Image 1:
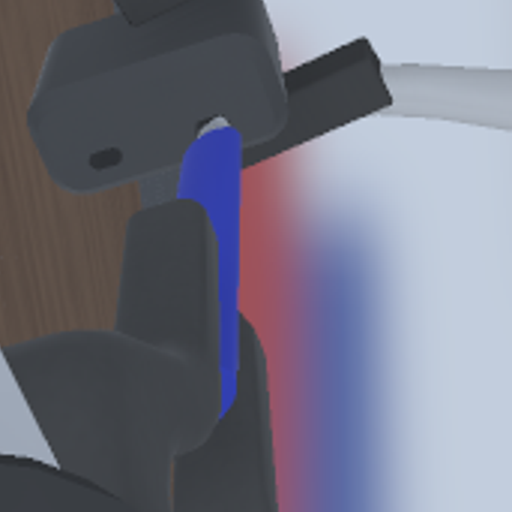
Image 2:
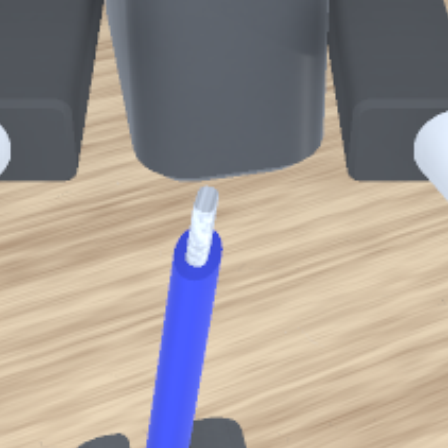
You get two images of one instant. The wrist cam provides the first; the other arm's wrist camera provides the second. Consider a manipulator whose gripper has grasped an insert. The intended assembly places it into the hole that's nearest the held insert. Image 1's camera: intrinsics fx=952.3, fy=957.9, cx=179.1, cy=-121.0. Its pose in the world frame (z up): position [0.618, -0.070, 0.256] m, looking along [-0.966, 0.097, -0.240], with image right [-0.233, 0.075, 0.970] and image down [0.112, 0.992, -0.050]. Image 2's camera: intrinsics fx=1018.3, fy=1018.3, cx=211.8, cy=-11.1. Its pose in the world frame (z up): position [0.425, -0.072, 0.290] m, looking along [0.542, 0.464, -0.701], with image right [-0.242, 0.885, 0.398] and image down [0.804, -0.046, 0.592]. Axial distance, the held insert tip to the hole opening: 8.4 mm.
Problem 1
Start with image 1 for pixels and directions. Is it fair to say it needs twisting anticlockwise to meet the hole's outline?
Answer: No
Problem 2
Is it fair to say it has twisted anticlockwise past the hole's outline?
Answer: Yes
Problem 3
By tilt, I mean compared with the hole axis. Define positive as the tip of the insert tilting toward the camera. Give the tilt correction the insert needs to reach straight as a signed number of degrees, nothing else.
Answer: 8
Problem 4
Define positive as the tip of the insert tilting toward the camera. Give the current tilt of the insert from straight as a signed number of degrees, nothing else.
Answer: -8
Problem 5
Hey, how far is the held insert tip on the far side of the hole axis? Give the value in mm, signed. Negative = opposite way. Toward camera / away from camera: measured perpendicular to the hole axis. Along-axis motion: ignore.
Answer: -4.8
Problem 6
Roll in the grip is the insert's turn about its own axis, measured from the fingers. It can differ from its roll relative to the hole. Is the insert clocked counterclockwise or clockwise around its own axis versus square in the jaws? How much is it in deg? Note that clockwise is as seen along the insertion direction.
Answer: 21° counterclockwise
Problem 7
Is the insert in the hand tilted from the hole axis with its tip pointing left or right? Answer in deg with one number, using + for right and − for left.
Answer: 3
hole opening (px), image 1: (211, 126)
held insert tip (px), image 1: (213, 129)
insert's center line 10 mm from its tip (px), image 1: (210, 163)
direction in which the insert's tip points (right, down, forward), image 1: [0.07, -0.16, 0.98]
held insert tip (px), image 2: (206, 199)
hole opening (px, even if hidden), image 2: (244, 117)
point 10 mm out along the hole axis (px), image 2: (244, 194)
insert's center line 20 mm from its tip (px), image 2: (184, 340)
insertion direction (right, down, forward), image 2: [-0.02, -0.88, -0.48]
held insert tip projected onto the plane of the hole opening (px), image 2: (204, 132)
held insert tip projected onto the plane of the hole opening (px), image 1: (213, 96)
